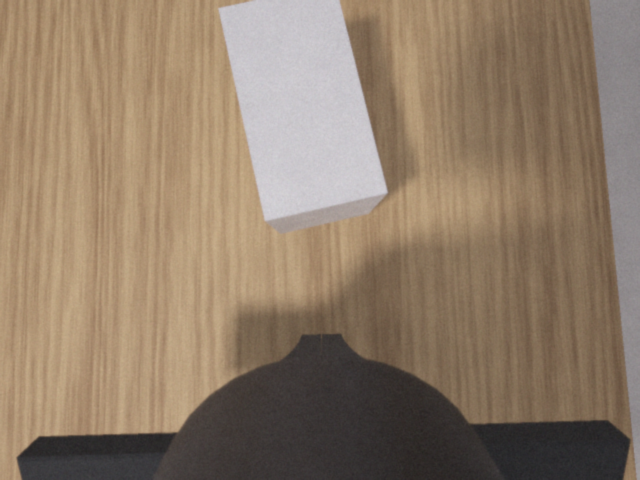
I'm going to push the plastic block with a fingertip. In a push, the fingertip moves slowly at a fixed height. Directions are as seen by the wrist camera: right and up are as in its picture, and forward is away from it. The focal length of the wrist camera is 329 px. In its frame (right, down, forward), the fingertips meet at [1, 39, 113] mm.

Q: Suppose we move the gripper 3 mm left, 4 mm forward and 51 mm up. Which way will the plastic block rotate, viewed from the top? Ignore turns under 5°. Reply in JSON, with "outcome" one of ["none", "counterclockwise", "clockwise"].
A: {"outcome": "none"}
